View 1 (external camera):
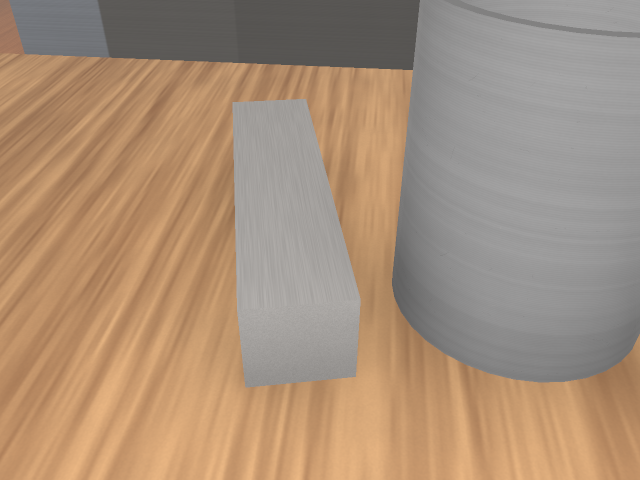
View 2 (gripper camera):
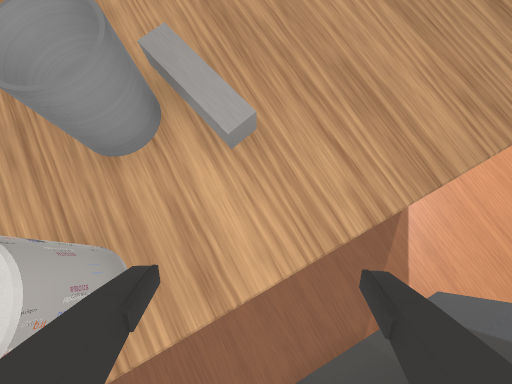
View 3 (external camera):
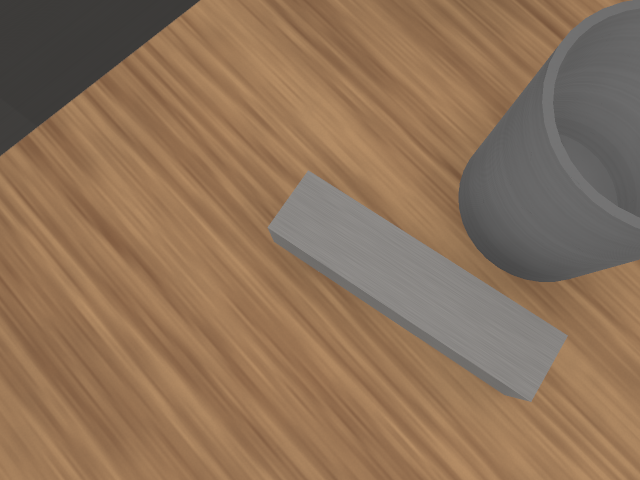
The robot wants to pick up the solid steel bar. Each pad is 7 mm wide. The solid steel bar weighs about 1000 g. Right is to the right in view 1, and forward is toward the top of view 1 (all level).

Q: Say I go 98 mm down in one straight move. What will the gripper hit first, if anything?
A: Nothing
